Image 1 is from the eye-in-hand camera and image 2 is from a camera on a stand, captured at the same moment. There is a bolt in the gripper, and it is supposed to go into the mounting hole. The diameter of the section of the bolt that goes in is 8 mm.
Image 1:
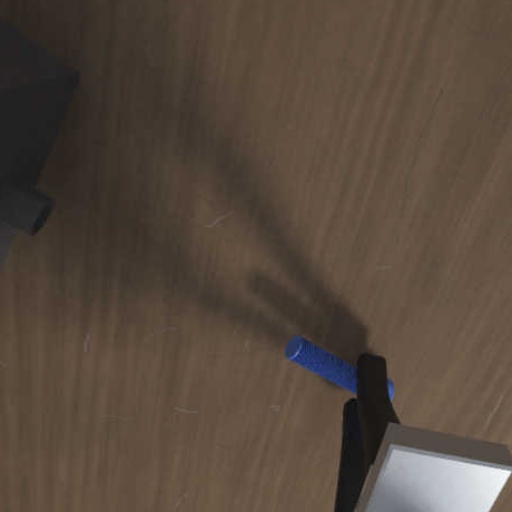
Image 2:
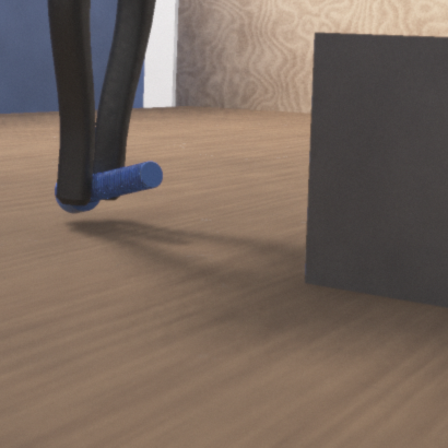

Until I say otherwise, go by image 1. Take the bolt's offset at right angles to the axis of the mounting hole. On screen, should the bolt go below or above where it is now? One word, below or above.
below

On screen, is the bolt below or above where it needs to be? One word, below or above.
above

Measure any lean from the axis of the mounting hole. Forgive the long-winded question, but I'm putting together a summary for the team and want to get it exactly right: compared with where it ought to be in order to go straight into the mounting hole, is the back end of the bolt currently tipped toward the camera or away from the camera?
Away

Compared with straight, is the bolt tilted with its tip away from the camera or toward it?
It's tilted with its tip toward the camera.

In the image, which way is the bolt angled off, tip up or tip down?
Tip down

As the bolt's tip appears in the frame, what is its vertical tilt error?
Tip tilted down

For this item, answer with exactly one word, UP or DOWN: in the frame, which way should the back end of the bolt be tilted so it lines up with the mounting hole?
DOWN
